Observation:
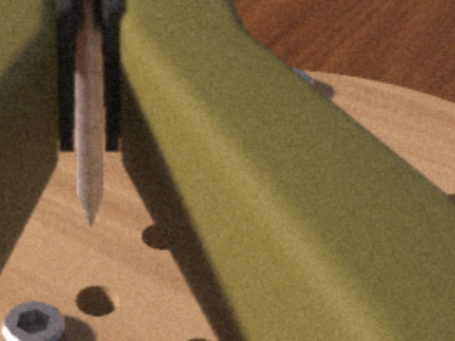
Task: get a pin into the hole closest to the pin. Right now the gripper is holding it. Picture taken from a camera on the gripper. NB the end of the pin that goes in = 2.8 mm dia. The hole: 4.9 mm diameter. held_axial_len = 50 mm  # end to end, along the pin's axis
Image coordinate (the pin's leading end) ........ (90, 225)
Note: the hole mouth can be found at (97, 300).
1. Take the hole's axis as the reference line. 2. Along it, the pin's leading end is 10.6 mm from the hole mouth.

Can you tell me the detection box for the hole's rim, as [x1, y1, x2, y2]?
[75, 285, 118, 316]
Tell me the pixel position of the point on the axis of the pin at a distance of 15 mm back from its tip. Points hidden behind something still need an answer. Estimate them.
(89, 108)
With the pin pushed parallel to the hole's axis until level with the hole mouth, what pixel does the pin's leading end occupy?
(91, 300)
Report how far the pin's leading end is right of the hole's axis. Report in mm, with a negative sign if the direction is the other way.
-0.6
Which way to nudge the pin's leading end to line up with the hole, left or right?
Right
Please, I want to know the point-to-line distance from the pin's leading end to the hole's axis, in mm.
0.6
